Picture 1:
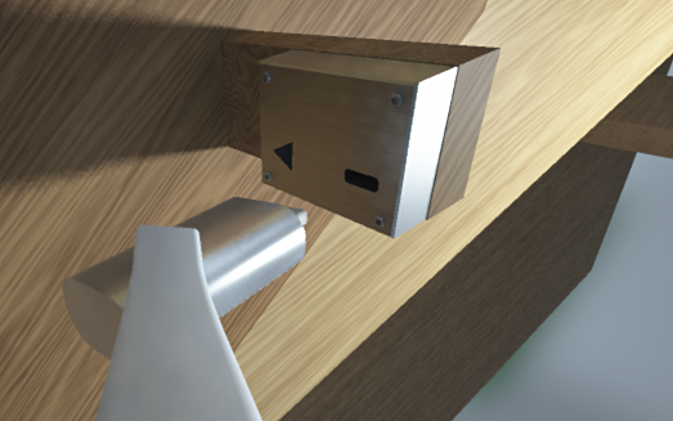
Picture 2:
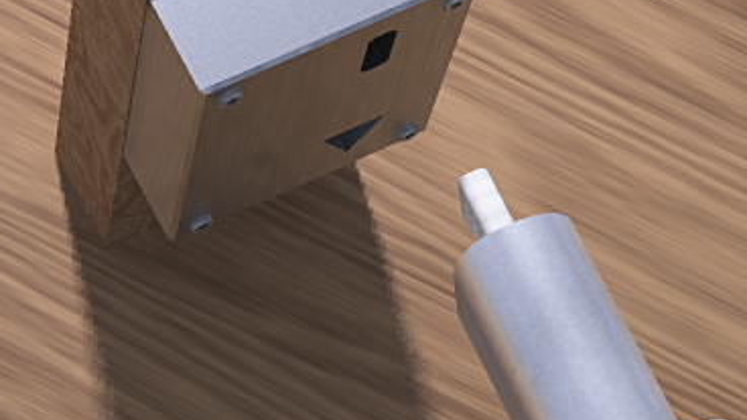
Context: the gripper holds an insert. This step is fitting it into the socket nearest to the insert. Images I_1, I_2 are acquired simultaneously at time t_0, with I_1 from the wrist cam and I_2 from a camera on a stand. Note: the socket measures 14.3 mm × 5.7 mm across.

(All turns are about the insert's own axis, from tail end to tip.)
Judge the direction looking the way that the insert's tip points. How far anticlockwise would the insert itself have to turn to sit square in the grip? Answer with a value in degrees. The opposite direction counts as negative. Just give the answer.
-17.5
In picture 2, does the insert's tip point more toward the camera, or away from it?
Away
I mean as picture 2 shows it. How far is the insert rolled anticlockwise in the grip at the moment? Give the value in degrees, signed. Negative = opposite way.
17.5
